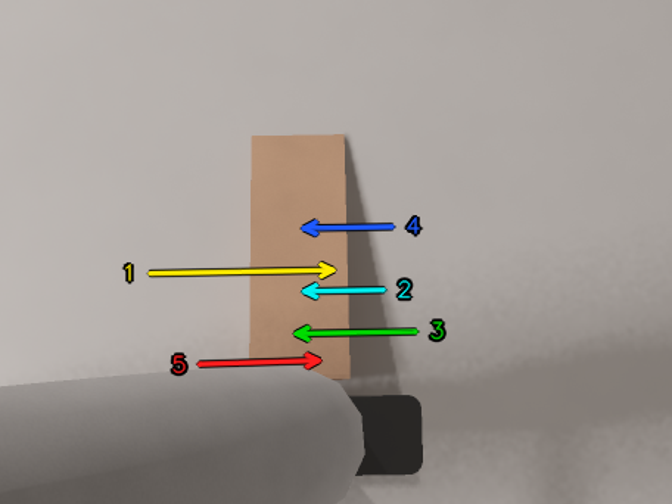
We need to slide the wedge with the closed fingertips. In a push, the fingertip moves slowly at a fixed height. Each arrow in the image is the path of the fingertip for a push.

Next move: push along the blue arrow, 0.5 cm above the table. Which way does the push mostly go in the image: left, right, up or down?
left

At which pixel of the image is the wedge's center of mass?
(299, 289)

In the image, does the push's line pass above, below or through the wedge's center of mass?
Above it

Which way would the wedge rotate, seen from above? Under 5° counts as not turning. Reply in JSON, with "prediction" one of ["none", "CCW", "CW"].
{"prediction": "CCW"}
